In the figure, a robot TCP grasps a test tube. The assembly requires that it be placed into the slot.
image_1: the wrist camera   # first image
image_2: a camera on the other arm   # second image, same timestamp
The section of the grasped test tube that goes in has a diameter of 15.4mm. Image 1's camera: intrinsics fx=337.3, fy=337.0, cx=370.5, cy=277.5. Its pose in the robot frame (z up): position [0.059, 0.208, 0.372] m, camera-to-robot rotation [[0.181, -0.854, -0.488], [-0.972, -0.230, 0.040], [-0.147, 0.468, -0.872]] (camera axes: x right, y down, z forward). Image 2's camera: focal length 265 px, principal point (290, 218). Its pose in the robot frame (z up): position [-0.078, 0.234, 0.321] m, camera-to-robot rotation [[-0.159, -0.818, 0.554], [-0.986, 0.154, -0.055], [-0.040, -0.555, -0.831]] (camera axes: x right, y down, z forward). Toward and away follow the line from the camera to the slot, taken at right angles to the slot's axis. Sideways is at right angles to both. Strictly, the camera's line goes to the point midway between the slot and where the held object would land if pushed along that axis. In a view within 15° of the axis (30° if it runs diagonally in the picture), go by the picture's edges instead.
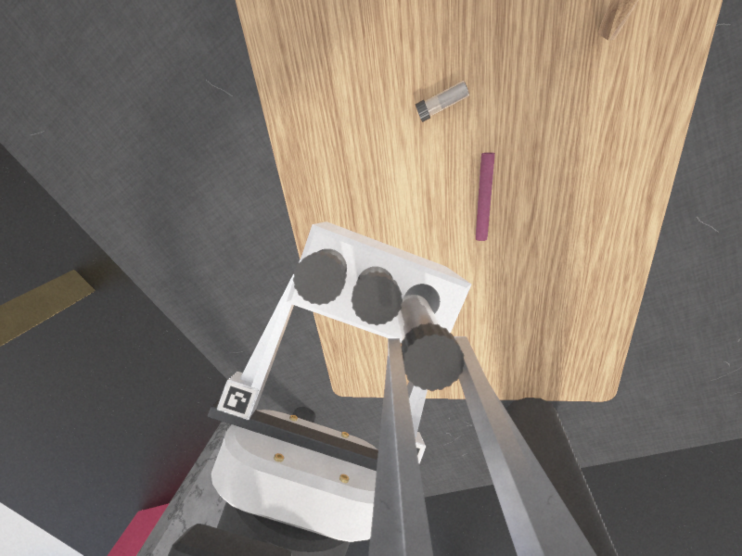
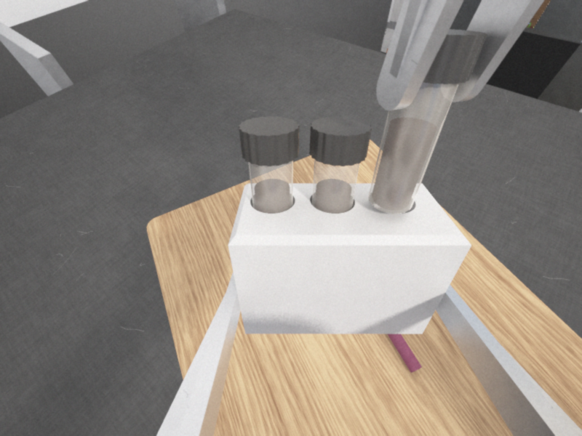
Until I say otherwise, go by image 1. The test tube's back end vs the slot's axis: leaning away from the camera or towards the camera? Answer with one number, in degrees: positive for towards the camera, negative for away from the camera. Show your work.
If it were straight, the test tube would be seen about 18° from end-on
It's seen about 20° from end-on
Its back end leans 20 - 18 = 2° away from the camera, so its tip points towards the camera
=> -2

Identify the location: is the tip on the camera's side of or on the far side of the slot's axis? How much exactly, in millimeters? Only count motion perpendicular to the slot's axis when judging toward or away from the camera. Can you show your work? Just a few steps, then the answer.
Image 1: tip at (412, 310), slot at (421, 301)
Image 2: tip at (389, 202), slot at (391, 200)
Let g be the gap along the axis, d the offset away from image 1's camera, and s the offset to the right in image 1
s ≈ -5.5 mm
In image 1 it looks 1.2 mm out along the axis: 0.3 g + 0.95 d + 0.06 s = 1.2
In image 2 it looks -0.9 mm out along the axis: 0.86 g - 0.15 d + 0.49 s = -0.9
Solving: g = 2.2 mm, d = 0.9 mm
=> 0.9 mm to the far side
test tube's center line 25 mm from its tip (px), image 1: (420, 331)
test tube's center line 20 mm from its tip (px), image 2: (405, 150)
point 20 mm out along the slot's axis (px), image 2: (405, 150)
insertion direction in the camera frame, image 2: [0.00, 0.80, 0.60]
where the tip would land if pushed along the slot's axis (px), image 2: (387, 207)
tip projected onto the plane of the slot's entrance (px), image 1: (411, 308)
